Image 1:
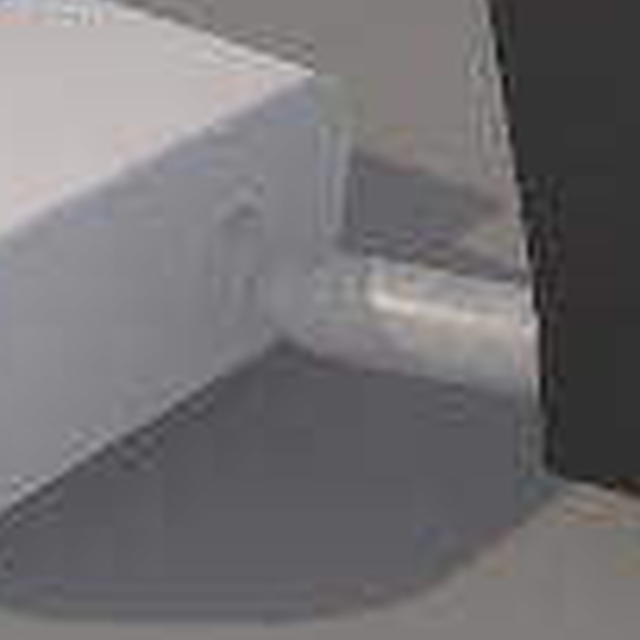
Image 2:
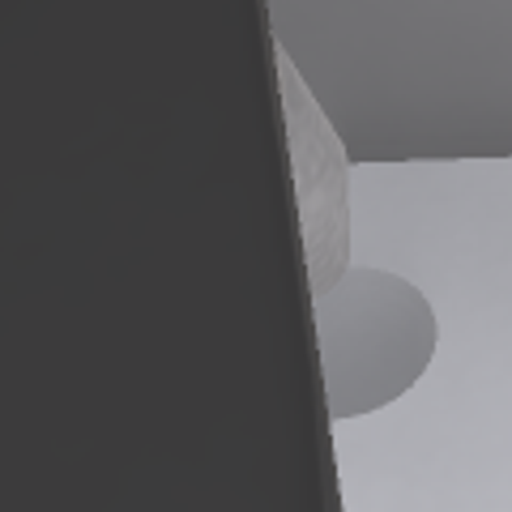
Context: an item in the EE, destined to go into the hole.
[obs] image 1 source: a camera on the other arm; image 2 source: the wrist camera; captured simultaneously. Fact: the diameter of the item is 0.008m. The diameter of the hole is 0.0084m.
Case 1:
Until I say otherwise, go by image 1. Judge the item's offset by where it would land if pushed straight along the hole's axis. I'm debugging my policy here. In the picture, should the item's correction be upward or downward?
Upward
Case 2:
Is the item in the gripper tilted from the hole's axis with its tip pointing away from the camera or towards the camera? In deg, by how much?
17° towards
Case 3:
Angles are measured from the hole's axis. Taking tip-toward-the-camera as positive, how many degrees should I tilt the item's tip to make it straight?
-17 degrees
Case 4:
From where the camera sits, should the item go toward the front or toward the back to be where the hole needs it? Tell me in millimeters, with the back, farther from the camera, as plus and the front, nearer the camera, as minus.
-2.4 mm
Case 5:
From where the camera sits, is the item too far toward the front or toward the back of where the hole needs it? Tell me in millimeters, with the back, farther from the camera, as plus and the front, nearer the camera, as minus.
+2.4 mm
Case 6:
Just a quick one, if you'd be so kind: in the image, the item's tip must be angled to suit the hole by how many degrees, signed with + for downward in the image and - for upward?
-11°
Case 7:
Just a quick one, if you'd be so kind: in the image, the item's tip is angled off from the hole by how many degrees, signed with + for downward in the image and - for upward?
+11°
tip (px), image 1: (258, 288)
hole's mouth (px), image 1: (229, 259)
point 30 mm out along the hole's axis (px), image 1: (589, 403)
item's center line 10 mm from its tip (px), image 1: (389, 314)
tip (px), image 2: (309, 269)
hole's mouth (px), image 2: (339, 340)
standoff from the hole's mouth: 1.9 mm
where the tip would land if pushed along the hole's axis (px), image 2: (313, 300)
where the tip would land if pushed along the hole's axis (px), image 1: (237, 279)
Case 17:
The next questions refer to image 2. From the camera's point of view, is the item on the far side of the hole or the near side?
The far side
